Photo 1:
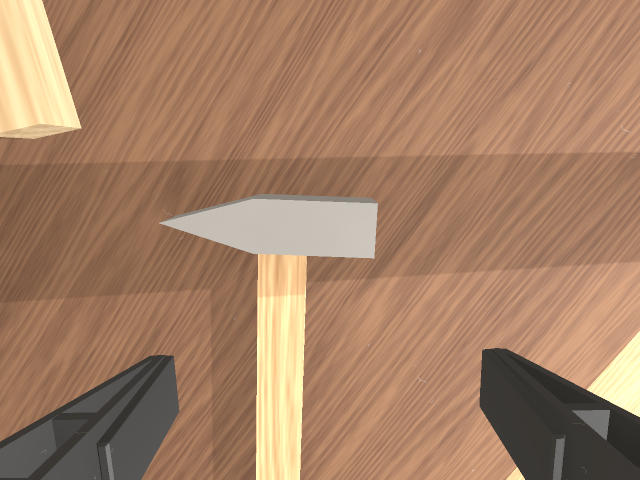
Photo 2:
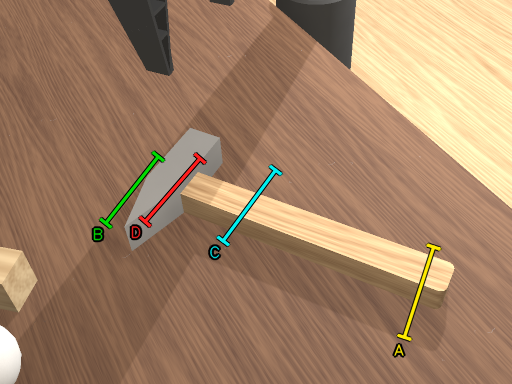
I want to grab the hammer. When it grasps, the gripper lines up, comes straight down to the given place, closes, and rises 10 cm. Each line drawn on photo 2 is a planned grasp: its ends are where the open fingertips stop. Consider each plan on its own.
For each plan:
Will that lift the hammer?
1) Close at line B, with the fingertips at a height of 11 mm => No.
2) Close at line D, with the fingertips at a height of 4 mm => No.
